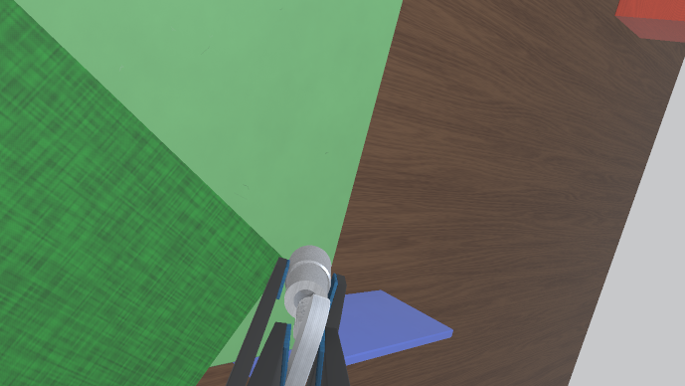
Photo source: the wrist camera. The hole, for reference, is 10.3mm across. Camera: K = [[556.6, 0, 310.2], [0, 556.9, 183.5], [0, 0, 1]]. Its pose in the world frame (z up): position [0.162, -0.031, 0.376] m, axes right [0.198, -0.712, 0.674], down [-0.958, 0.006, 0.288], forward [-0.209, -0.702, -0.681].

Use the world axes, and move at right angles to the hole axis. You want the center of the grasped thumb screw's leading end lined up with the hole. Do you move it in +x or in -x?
-x

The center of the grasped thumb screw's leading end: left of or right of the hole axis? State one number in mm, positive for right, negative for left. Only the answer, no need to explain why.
1.9

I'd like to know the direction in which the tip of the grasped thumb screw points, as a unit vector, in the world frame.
[-0.09, -0.72, -0.68]

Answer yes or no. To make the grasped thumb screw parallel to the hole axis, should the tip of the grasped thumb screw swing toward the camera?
yes

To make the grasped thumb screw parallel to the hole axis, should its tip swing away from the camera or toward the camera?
toward

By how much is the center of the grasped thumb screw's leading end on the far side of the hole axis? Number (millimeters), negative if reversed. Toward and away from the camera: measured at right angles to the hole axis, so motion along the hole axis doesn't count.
-1.3

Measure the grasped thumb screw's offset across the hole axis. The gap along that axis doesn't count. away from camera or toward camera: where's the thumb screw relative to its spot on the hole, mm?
toward camera, 1.3 mm

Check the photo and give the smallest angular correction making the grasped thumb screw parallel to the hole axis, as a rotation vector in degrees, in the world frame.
[1, -4, 4]

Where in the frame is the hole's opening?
(305, 300)

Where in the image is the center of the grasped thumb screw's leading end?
(309, 308)

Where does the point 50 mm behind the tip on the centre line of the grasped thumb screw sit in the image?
(303, 361)

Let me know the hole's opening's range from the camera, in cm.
24.0 cm

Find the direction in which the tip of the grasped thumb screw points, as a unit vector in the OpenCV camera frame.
[0.04, -0.11, 0.99]

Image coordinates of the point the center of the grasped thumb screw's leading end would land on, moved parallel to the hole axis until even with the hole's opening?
(310, 298)
